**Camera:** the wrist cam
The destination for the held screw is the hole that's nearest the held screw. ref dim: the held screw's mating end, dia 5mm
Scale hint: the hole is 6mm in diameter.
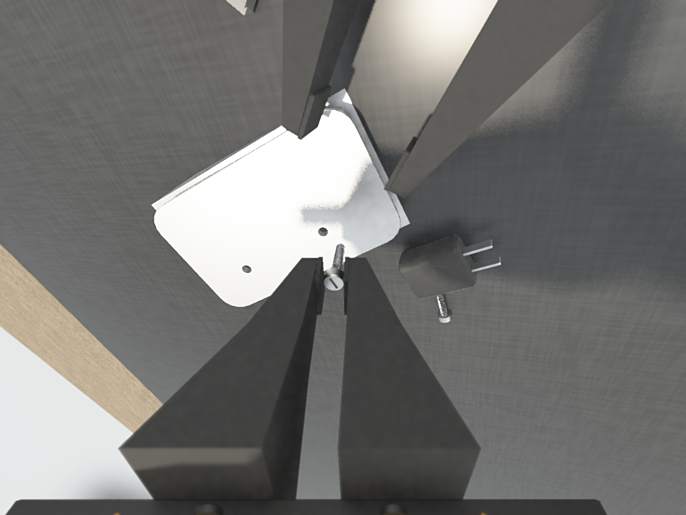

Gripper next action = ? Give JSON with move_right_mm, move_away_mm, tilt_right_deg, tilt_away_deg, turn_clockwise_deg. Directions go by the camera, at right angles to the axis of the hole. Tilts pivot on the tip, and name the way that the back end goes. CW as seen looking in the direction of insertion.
{"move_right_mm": -10.5, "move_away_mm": 7.3, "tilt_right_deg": 3, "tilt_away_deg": -9, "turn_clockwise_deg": 0}
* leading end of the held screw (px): [341, 247]
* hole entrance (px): [323, 231]
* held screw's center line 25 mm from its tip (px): [333, 281]
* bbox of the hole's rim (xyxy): [317, 227, 328, 236]
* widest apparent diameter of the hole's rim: 11 px
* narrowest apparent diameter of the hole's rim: 9 px
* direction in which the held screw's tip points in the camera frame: [0.08, -0.65, 0.75]
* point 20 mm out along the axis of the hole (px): [319, 249]
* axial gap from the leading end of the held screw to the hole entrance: 27.9 mm
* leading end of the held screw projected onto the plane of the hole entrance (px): [343, 223]
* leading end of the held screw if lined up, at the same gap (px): [318, 256]
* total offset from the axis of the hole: 12.8 mm
